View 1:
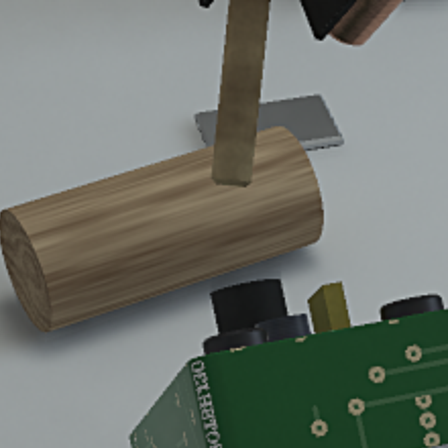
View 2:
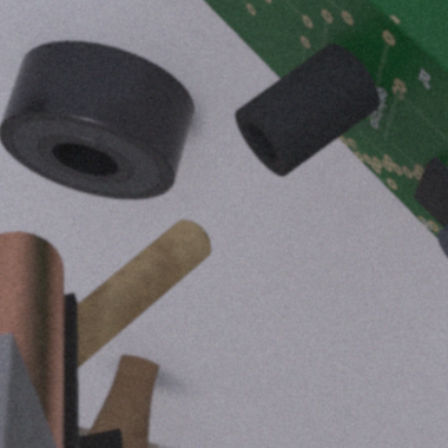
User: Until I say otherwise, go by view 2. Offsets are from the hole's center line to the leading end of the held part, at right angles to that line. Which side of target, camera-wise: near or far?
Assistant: Near.
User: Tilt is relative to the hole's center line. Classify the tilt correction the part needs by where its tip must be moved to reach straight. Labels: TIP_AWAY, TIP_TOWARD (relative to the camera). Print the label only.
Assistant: TIP_TOWARD
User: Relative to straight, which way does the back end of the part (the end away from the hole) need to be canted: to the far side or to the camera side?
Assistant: Far side
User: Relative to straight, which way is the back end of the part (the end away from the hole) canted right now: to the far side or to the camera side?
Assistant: Camera side
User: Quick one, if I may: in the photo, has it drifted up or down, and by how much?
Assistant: Down, 4.0 mm
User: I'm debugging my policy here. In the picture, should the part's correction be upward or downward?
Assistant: Upward
